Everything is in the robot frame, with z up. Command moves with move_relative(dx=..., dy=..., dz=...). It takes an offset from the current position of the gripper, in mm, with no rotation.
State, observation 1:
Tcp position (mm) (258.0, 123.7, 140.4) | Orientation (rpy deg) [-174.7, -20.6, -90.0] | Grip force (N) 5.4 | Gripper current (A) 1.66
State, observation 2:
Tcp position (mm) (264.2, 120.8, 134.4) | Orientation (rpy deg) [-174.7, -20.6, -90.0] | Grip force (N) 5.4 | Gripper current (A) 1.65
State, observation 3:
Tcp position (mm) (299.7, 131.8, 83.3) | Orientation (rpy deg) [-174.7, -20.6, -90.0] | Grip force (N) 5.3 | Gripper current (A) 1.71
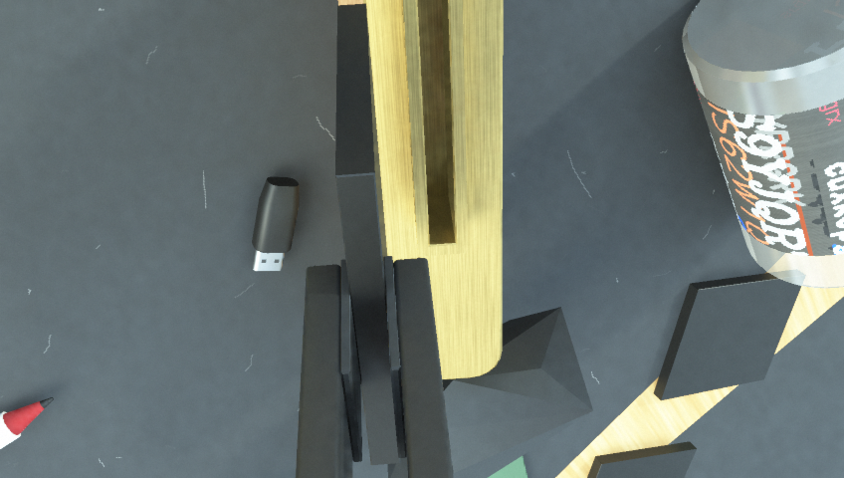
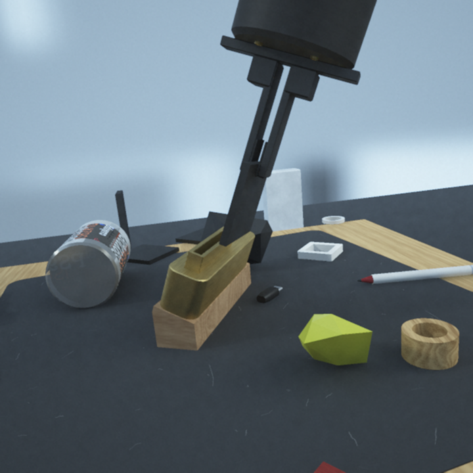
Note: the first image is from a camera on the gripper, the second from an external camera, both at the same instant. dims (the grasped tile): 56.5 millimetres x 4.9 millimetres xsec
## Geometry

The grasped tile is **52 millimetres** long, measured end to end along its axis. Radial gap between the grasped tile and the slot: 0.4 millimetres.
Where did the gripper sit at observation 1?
(258.0, 123.7, 140.4)
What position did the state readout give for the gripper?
(299.7, 131.8, 83.3)
